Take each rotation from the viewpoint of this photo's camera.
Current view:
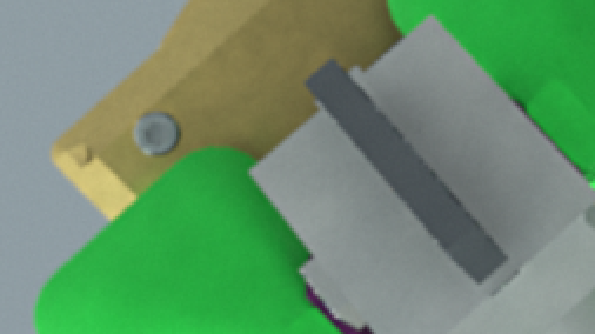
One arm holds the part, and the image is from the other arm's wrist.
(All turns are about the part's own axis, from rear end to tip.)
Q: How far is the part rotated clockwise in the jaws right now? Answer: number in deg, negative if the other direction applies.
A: 2

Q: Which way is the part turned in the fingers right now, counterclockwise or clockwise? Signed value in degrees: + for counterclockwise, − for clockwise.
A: -2
